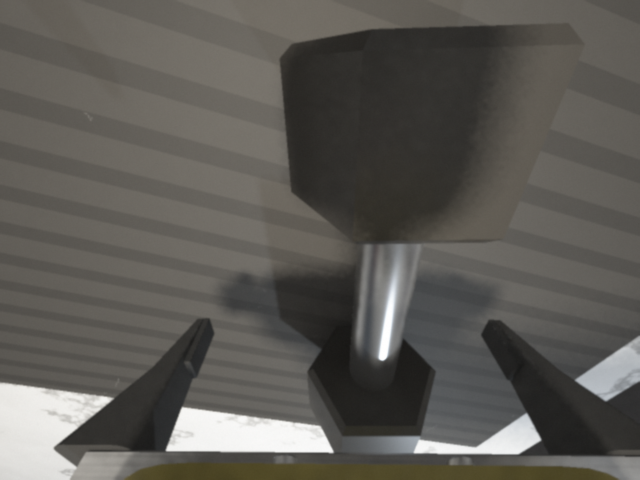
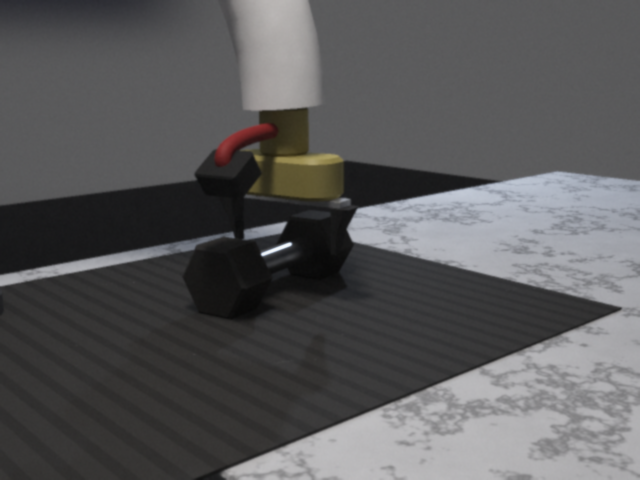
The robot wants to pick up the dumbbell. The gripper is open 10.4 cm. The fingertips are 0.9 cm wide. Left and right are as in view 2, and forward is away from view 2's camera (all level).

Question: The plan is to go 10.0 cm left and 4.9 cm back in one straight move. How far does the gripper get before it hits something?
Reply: About 8.1 cm
